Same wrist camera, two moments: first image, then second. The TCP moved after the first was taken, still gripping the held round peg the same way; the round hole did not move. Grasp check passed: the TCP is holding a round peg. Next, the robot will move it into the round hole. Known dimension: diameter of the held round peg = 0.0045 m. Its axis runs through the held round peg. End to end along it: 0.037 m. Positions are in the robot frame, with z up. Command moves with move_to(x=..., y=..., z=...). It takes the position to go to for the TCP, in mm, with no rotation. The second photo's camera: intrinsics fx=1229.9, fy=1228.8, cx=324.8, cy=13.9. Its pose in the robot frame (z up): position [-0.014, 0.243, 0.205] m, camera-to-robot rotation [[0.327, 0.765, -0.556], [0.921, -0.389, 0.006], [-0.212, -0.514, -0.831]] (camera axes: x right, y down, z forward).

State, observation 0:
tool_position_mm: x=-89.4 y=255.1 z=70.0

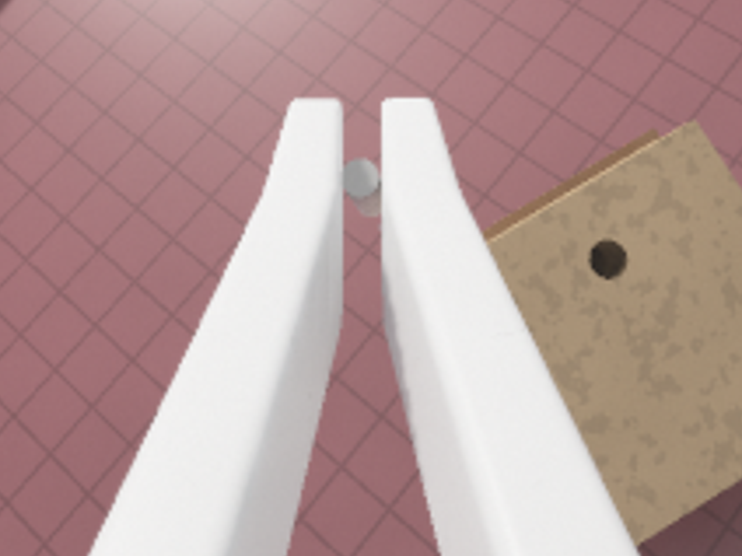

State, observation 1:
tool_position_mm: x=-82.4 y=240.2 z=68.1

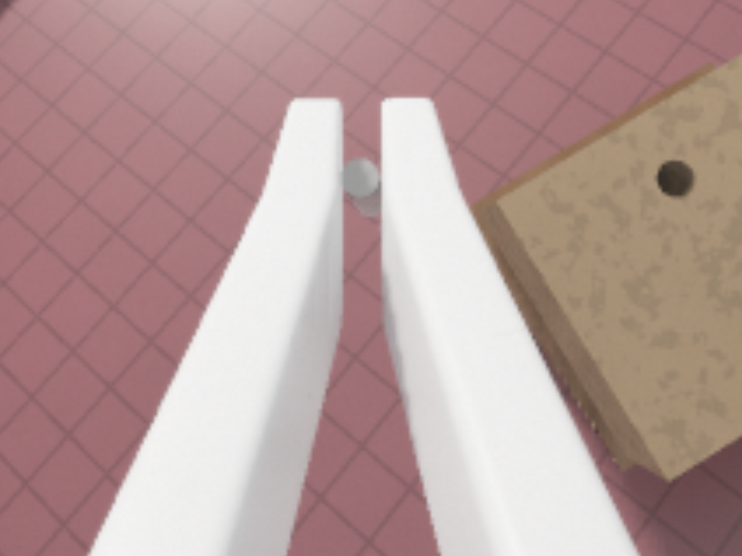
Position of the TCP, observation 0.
x=-89.4 y=255.1 z=70.0
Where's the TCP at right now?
x=-82.4 y=240.2 z=68.1
